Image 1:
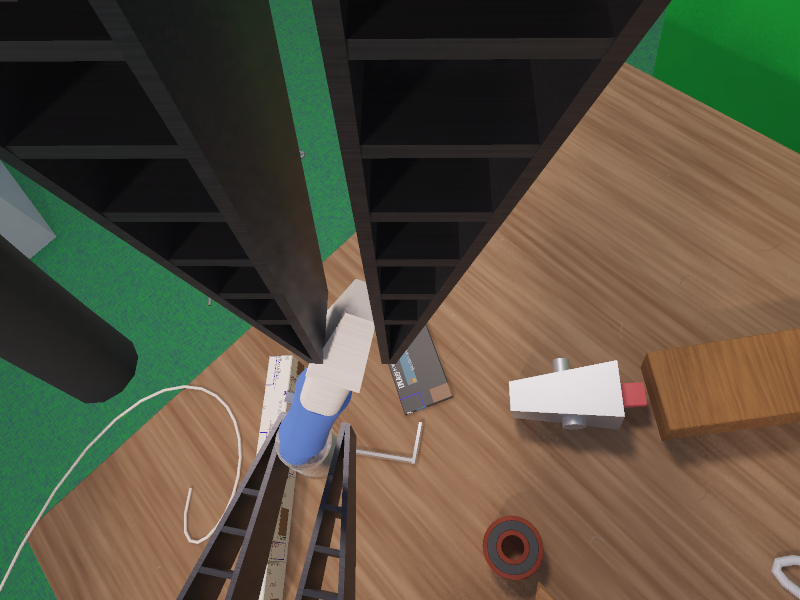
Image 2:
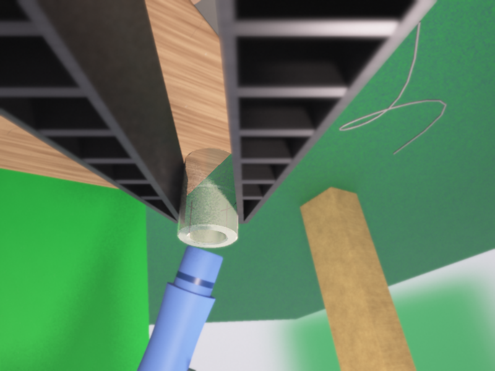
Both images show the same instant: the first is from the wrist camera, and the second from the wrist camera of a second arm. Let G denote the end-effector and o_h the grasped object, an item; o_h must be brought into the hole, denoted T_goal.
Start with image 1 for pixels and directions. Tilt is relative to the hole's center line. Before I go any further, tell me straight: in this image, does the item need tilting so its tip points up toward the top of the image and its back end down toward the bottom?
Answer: Yes
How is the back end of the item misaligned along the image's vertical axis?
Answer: Tilted up
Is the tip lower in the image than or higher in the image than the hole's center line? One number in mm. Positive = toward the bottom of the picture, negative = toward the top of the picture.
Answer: 3.0
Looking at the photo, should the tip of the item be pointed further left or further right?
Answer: It should be pointed further right.
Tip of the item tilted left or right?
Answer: Left
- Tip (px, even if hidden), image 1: [296, 448]
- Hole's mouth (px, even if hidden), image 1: [303, 440]
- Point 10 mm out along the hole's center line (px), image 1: [295, 433]
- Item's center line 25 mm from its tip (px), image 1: [313, 411]
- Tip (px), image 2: [205, 251]
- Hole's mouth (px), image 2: [207, 237]
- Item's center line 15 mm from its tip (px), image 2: [184, 308]
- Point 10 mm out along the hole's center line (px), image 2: [205, 273]
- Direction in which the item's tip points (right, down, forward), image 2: [0.32, -0.93, 0.21]
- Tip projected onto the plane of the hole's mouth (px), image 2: [206, 233]
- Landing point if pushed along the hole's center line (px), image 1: [300, 451]
